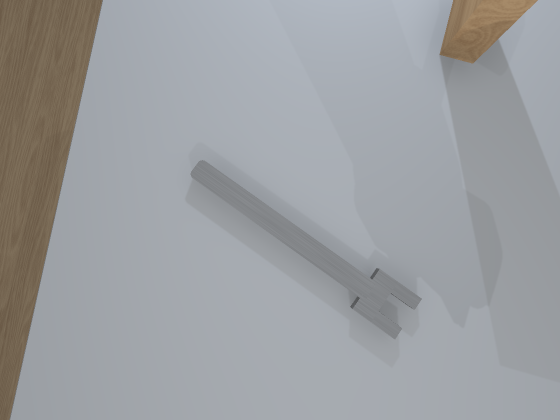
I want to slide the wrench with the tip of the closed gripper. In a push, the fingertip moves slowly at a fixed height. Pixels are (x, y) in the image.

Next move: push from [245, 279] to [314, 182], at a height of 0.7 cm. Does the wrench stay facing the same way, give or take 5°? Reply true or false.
false

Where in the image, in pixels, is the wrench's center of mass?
[309, 248]

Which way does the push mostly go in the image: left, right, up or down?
up
